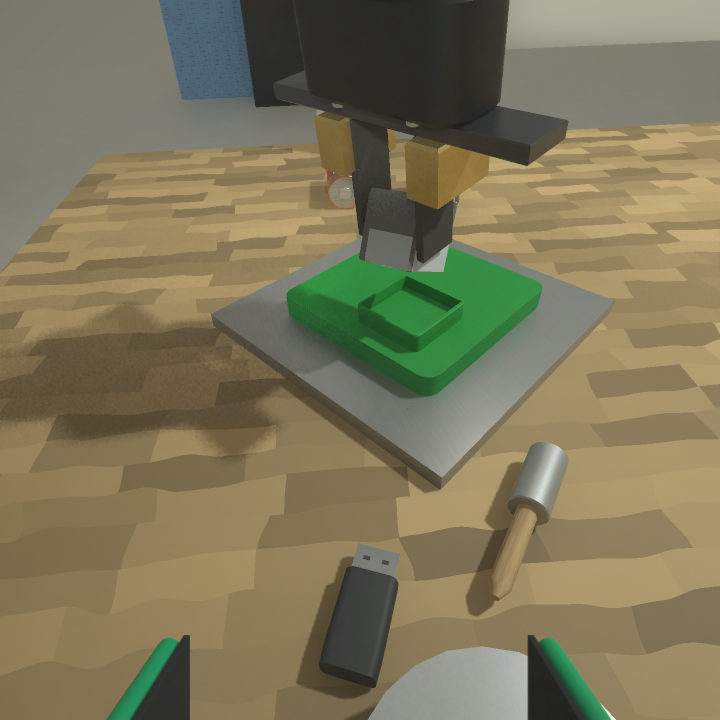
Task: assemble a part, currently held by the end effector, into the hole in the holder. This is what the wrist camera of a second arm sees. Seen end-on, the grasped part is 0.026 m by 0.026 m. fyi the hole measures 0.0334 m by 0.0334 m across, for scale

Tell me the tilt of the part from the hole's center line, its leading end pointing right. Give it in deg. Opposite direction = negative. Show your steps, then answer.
Leading end at [401, 266]
20 mm back along its center line: [410, 218]
If it were straight, that would be at [402, 222]
The difference has a component of 6.8 px right
At about 2.46 px/mm, that's 6.8 / 2.46 = 2.8 mm
Its top leans asin(2.8 / 20) = 8° that way, so its leading end points left
=> -8

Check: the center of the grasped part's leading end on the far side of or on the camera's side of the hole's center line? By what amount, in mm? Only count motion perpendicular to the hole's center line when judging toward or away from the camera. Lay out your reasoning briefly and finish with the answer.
Leading end at [401, 266], hole at [411, 302]
Gap along the axis ≈ 22.5 mm
Pushed straight in, it lands at [399, 309]
Its miss has a component of 7.2 px towards the camera
Scale that way ≈ 1.25 px/mm
Offset = 7.2 / 1.25 = 5.8 mm
=> 5.8 mm to the camera's side

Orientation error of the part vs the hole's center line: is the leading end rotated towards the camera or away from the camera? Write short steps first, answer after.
If it were straight, the part would be seen about 60° from end-on
It's seen about 84° from end-on
Its top leans 84 - 60 = 24° away from the camera, so its leading end points towards the camera
=> towards

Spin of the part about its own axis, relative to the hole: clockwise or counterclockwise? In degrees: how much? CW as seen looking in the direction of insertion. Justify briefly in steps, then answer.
Across its leading end, its midline runs from [379, 260] to [424, 272]
Matched to the hole, that would run from [378, 260] to [425, 272]
So it's rolled about 1° clockwise
=> 1 deg clockwise

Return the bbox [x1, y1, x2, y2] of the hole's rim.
[360, 275, 461, 334]

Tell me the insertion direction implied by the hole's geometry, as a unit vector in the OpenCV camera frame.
[0.02, 0.76, 0.65]

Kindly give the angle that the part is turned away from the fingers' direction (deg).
33
